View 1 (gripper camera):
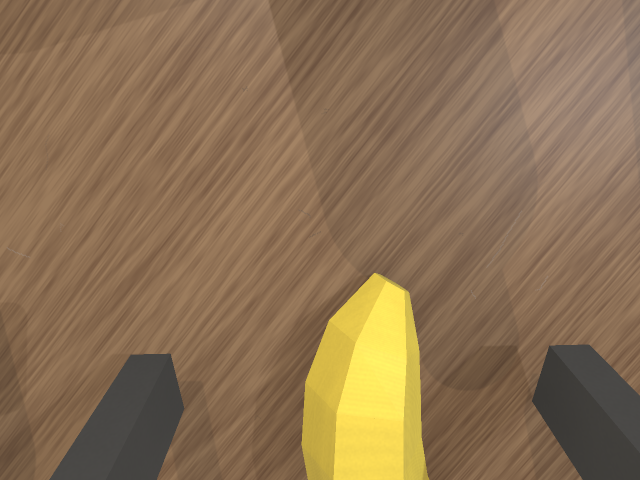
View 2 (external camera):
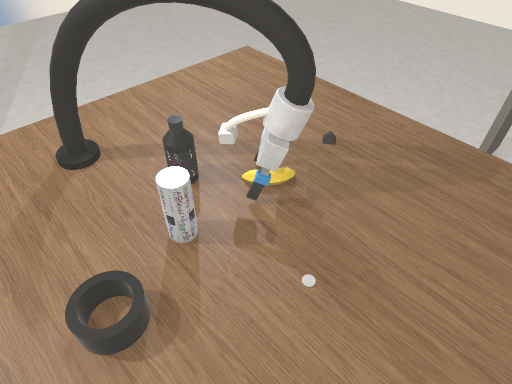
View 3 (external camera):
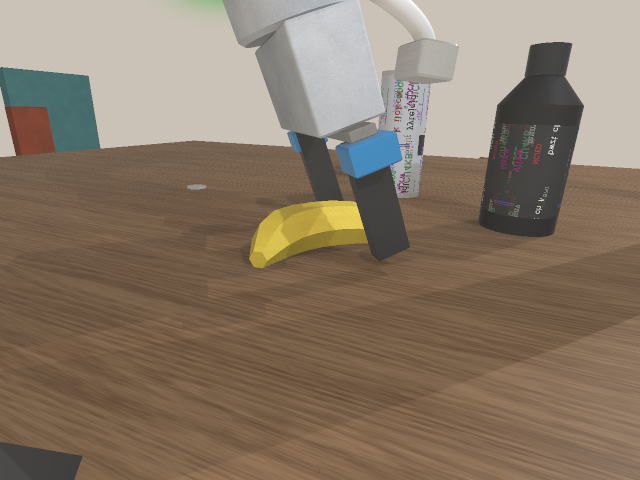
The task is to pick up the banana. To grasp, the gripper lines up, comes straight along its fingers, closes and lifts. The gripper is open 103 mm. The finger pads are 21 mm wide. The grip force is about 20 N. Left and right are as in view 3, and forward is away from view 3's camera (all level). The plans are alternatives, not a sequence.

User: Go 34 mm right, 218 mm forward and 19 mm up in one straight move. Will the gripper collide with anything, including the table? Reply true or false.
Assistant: true

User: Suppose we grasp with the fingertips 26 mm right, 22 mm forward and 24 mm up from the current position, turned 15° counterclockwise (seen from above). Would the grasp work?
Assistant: No

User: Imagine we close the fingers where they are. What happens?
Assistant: It's held firmly, and lifts cleanly.

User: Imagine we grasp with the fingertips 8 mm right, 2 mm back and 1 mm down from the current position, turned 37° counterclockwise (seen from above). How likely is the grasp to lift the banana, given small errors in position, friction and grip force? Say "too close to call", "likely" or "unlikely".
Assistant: too close to call

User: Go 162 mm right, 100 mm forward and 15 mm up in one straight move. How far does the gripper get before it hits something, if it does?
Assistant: About 82 mm

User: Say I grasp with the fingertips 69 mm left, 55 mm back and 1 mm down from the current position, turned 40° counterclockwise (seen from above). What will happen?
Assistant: It slips out of the fingers as they lift.

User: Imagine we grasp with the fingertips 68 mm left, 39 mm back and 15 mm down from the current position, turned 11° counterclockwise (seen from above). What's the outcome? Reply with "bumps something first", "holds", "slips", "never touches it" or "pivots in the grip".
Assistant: bumps something first

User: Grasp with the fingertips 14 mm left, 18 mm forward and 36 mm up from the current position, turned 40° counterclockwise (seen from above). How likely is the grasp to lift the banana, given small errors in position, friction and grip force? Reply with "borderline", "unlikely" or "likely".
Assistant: unlikely

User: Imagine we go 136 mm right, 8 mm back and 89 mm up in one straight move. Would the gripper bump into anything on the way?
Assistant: Yes.

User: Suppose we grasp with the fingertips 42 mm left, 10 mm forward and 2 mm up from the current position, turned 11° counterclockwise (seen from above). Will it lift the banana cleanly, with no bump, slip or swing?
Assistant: Yes

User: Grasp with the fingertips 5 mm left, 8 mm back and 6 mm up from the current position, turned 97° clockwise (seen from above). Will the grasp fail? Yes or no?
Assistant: Yes
